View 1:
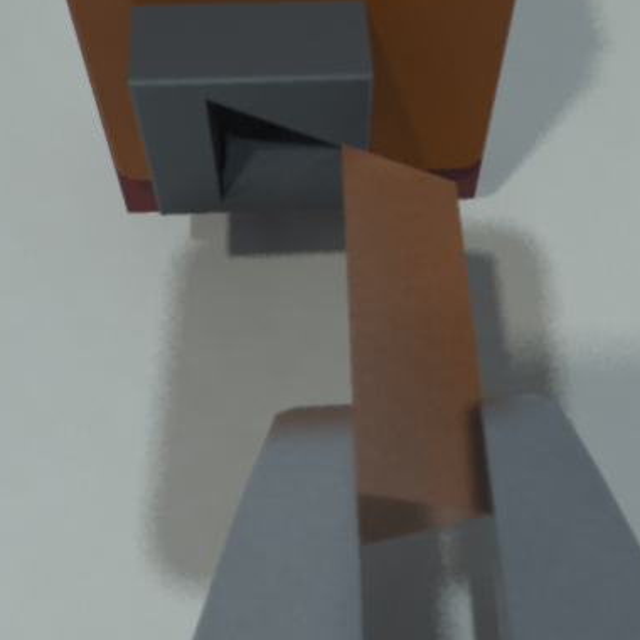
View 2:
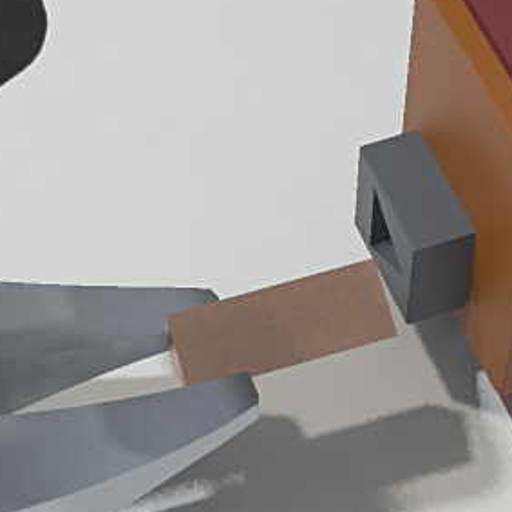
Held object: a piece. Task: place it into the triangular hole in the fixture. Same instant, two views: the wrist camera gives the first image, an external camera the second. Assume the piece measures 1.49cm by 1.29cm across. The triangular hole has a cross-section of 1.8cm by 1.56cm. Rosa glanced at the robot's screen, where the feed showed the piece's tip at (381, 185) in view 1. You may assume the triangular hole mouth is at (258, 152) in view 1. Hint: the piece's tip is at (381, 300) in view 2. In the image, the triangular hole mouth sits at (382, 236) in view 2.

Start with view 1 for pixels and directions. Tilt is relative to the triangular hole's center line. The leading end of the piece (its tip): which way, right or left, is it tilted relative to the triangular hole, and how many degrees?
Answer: Right, 2°

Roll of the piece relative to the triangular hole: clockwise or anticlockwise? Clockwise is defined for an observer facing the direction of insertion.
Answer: anticlockwise

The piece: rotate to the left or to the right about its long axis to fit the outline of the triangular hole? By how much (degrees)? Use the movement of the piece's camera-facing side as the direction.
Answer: right, 3°
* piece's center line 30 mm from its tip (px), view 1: (397, 425)
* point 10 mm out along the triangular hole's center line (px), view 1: (260, 220)
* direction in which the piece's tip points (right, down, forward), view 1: [-0.06, -0.85, 0.52]
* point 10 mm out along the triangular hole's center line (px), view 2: (333, 251)
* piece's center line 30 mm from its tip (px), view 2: (225, 344)
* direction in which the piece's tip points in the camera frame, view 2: [0.95, -0.27, 0.17]
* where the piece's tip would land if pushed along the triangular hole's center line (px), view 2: (412, 290)
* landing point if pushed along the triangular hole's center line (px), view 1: (376, 144)

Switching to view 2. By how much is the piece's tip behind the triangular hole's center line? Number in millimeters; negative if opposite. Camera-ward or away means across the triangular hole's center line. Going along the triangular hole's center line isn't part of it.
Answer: -8.2
